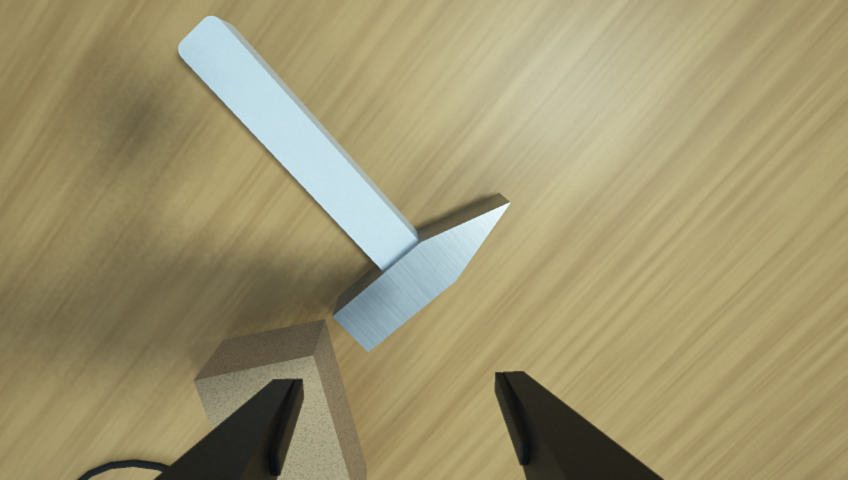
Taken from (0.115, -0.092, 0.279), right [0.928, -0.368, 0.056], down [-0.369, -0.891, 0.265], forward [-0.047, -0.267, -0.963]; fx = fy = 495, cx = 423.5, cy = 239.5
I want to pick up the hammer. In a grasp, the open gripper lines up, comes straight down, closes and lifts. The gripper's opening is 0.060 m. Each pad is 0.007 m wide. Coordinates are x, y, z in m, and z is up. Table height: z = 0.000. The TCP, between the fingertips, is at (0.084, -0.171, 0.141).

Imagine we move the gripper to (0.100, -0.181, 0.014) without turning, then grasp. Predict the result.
A finger hits the hammer on the way in.
